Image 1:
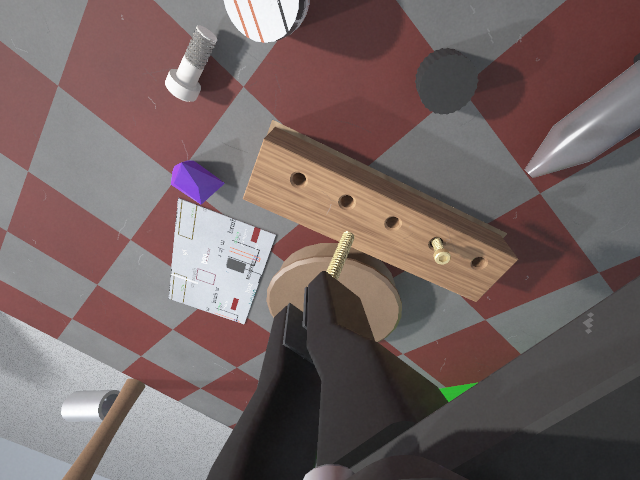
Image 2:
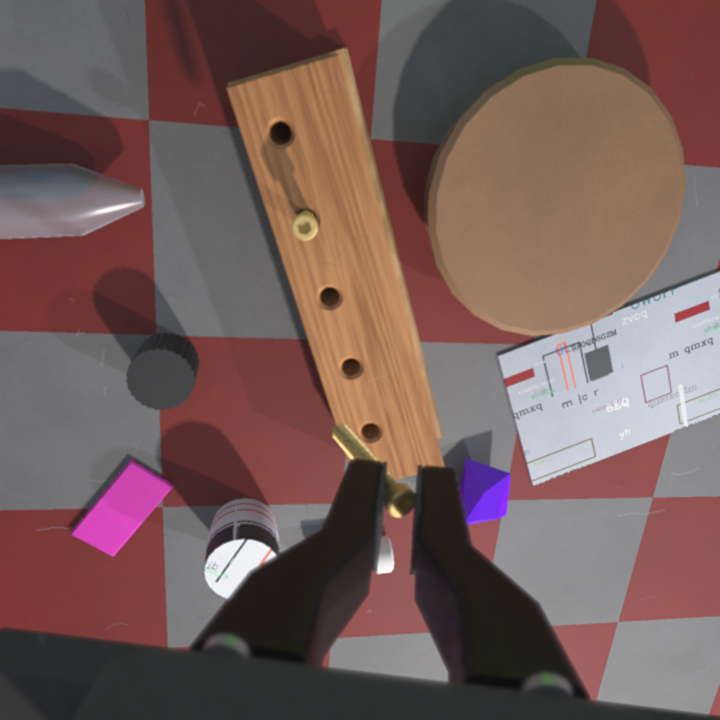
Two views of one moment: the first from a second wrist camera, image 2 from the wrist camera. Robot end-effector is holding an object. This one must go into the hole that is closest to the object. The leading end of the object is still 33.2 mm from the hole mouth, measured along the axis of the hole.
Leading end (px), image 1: (349, 235)
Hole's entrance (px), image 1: (347, 202)
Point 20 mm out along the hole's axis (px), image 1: (345, 225)
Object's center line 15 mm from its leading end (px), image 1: (333, 271)
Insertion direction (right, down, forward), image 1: [0.09, -0.52, 0.85]
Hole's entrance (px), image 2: (351, 368)
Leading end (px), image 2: (339, 430)
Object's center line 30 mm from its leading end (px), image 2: (401, 502)
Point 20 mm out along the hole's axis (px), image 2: (353, 399)
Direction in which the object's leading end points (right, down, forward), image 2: [-0.43, -0.37, 0.83]
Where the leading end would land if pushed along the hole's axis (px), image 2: (337, 373)
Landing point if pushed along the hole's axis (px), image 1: (350, 193)

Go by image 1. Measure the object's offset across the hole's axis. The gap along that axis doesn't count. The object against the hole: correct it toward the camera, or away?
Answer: away

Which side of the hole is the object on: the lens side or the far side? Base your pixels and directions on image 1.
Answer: the lens side

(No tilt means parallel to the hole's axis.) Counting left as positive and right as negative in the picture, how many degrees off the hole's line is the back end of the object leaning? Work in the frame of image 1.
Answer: 15.5°

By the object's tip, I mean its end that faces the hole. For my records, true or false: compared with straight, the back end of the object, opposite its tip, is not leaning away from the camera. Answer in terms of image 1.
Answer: False

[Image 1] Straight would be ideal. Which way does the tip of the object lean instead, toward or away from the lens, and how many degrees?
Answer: Toward the lens, 17.0°

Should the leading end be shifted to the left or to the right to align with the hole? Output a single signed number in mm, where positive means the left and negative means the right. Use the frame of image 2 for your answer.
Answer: -3.8
